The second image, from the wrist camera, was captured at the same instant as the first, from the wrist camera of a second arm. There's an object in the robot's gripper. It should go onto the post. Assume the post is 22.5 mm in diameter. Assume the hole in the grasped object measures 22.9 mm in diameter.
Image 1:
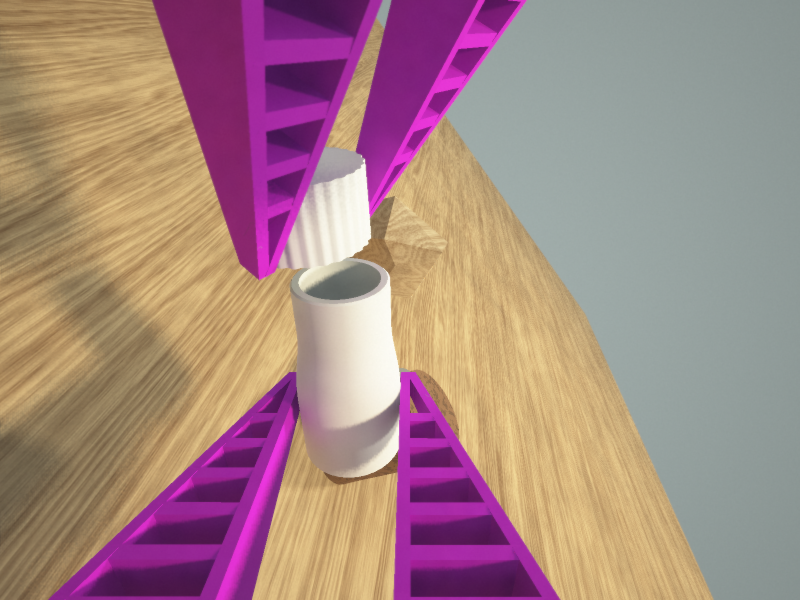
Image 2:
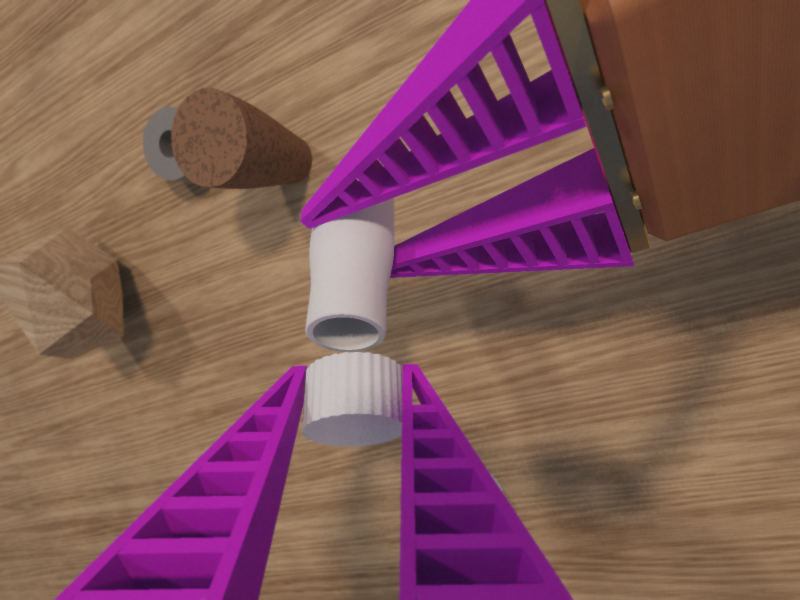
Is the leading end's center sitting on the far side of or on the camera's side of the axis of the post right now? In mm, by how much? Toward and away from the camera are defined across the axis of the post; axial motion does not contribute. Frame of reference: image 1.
Far side, 2.2 mm
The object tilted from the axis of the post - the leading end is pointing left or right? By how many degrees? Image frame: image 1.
Right, 2 deg
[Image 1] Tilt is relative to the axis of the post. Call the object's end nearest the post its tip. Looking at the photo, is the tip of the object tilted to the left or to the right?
To the right.
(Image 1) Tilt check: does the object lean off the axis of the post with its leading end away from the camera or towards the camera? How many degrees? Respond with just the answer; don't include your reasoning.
Away, 2 deg
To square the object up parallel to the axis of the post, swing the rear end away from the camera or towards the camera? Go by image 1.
Away
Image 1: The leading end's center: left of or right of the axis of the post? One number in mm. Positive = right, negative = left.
-5.8
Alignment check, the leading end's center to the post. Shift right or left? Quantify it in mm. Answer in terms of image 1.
Right, 5.8 mm
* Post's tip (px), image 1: (340, 278)
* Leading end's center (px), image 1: (309, 238)
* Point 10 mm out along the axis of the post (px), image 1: (336, 237)
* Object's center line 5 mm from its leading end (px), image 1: (305, 217)
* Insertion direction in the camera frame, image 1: [0.00, 0.86, 0.51]
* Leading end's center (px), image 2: (354, 373)
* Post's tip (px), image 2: (346, 334)
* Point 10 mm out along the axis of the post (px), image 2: (343, 367)
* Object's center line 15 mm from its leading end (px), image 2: (354, 427)
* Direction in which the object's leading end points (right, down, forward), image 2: [-0.06, -0.83, 0.56]
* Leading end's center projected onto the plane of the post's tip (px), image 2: (356, 344)
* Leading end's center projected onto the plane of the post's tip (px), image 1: (313, 276)
